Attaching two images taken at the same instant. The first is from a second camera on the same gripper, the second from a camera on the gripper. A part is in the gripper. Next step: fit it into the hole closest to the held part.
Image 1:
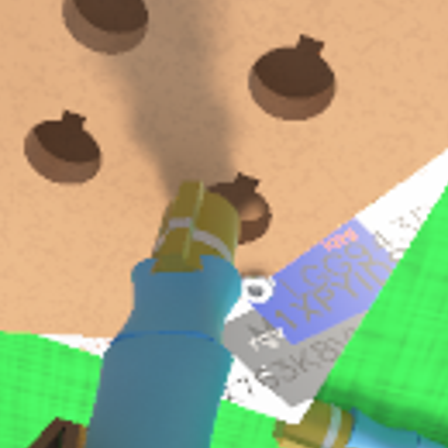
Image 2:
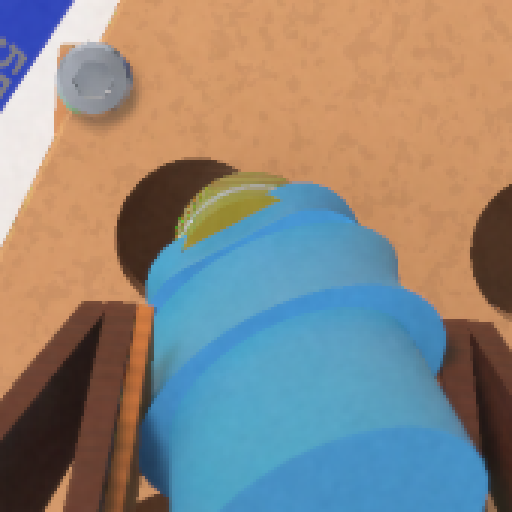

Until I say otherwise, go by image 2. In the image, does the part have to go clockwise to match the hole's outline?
Yes.

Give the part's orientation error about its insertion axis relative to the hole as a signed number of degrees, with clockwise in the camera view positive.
-30°

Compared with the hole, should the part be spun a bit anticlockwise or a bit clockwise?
clockwise

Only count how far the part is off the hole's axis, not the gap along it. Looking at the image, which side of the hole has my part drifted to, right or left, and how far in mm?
Right, 4.7 mm

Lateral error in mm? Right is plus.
4.7 mm

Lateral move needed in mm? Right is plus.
-4.7 mm
